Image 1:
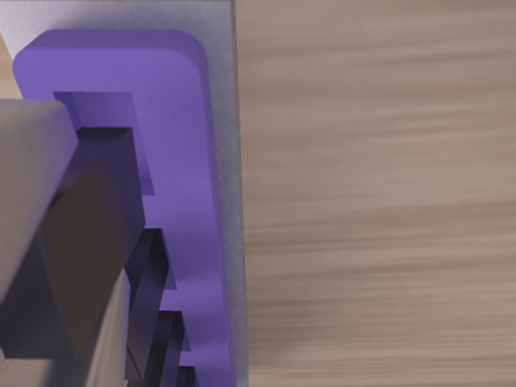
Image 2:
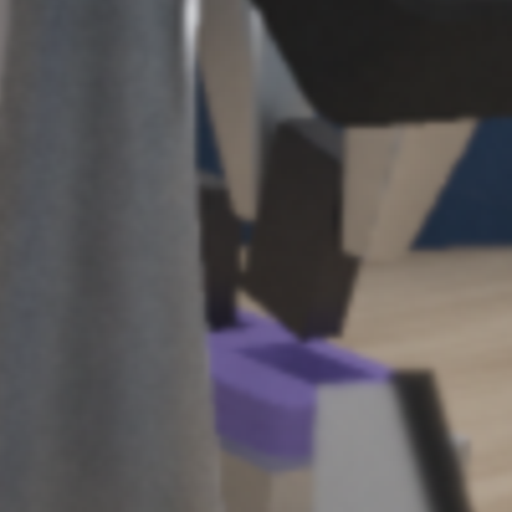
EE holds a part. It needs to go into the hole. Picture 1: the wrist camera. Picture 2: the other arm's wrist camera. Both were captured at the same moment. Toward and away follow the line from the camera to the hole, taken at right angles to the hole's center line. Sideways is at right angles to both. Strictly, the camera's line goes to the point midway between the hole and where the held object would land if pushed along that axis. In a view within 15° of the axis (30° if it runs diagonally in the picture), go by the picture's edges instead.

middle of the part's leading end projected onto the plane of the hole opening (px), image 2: (284, 365)

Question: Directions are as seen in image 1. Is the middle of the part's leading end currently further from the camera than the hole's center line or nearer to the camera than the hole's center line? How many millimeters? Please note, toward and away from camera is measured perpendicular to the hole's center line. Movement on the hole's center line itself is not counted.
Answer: 2 mm nearer

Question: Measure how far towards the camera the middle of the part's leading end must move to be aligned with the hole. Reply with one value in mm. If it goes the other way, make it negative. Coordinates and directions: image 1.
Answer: -2
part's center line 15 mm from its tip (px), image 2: (310, 228)
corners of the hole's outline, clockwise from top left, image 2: (227, 349), (292, 341), (380, 376), (315, 386)
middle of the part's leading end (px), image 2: (288, 314)
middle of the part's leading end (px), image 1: (116, 177)
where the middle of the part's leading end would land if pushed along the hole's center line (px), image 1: (129, 148)

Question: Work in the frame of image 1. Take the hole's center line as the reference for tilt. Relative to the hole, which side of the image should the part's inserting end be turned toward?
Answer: Left

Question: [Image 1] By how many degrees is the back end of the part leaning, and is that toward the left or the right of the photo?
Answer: 8°, toward the left.
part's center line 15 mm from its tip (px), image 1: (79, 223)
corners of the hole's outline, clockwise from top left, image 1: (52, 91), (131, 92), (155, 195), (90, 194)
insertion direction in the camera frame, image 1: [0.02, -0.66, 0.75]
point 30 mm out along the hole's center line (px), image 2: (318, 177)

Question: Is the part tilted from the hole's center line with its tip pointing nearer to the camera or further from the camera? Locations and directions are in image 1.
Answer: further

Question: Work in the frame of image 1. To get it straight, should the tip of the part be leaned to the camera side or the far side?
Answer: Lean it 13° to the camera side.
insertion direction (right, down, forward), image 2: [-0.06, 0.99, 0.16]
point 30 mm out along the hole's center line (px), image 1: (37, 285)

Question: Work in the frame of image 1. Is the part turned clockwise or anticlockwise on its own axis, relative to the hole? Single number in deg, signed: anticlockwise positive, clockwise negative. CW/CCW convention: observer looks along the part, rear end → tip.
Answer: 0
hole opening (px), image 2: (303, 362)
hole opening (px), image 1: (108, 148)

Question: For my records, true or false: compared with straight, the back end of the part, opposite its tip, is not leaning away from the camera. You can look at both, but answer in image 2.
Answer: True
